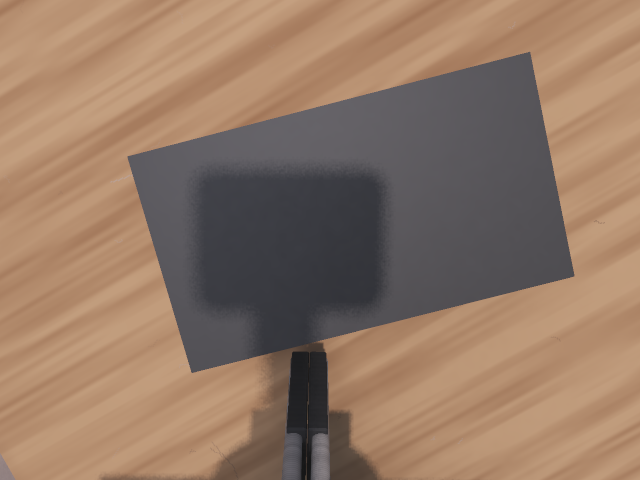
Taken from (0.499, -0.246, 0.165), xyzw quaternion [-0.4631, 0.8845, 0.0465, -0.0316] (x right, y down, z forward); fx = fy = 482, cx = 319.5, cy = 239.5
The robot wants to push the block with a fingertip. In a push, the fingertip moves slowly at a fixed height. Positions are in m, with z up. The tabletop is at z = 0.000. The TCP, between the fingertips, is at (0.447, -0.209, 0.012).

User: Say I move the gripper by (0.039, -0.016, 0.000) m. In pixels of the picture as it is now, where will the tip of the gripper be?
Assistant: (281, 256)

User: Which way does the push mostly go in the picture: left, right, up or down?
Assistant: up

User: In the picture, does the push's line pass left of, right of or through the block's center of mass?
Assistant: Left of it

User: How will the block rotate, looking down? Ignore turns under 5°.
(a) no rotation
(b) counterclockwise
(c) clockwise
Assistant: c
